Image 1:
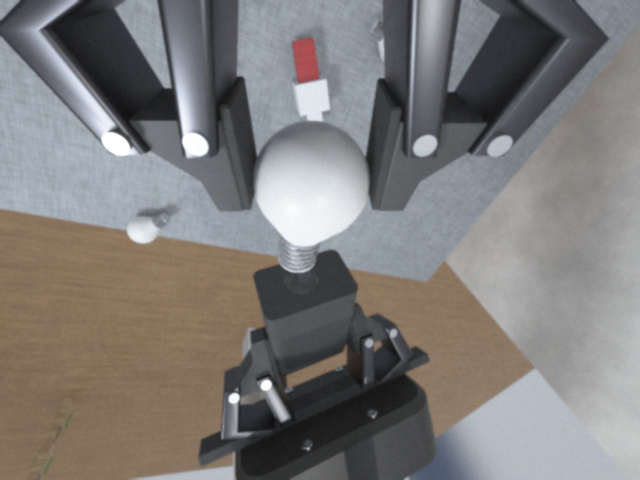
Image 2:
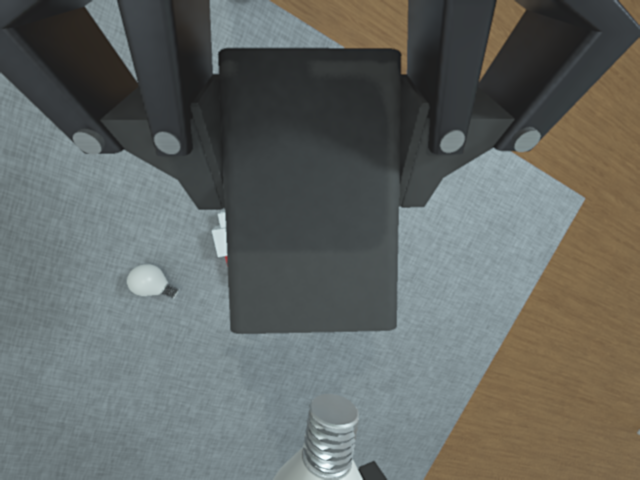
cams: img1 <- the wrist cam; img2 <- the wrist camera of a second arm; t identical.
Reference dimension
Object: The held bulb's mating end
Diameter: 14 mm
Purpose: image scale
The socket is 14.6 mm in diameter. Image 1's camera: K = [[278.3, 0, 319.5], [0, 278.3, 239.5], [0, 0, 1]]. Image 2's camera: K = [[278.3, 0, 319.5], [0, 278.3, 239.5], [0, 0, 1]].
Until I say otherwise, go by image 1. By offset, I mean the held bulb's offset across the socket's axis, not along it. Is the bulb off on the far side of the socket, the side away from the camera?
No
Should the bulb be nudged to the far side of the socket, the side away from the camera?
Yes
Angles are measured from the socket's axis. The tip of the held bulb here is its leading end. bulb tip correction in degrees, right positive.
9.3
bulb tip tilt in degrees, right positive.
-9.3
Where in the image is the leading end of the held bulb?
[296, 258]
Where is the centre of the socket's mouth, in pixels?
[300, 280]
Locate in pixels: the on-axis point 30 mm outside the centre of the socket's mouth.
[299, 231]
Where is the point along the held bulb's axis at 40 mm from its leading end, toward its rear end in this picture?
[316, 156]
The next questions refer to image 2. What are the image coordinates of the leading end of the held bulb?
[334, 408]
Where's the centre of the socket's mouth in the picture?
[319, 310]
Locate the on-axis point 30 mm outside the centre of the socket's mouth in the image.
[320, 407]
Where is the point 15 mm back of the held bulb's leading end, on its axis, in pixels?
[326, 460]
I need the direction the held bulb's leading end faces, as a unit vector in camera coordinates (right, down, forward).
[0.14, -0.99, -0.05]
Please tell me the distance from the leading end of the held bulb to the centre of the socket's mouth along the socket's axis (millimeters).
24.6 mm
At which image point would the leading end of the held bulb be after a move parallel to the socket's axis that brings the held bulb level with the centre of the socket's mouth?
[333, 320]
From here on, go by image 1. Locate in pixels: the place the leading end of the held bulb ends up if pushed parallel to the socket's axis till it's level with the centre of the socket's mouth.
[298, 296]
